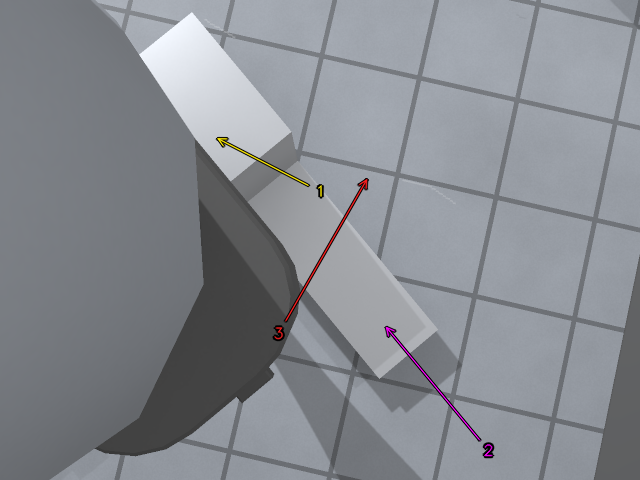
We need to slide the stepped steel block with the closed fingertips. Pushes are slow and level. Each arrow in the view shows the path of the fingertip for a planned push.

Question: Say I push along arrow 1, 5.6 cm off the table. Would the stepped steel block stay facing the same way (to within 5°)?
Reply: Yes
